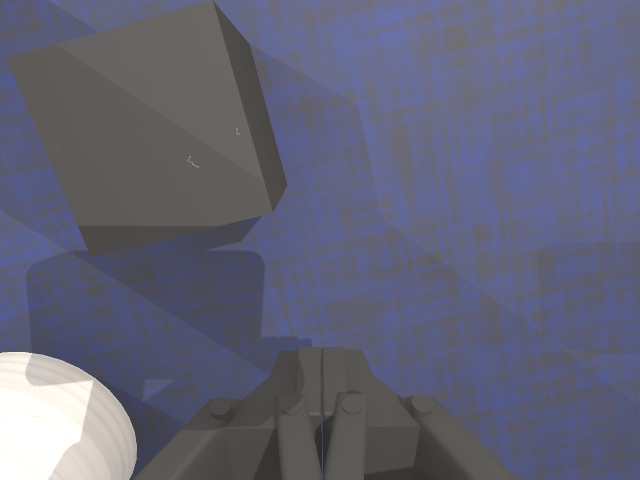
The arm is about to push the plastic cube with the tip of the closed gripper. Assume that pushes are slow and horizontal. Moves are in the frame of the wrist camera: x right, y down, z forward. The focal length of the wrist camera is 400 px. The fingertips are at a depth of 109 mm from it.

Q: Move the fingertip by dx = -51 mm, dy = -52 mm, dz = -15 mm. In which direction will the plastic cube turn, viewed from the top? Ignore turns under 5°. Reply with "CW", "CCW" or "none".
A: CW

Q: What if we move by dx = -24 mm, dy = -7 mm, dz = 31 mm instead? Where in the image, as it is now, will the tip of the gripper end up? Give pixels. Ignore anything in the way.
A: [252, 328]

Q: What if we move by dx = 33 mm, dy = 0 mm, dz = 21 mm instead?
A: [423, 355]
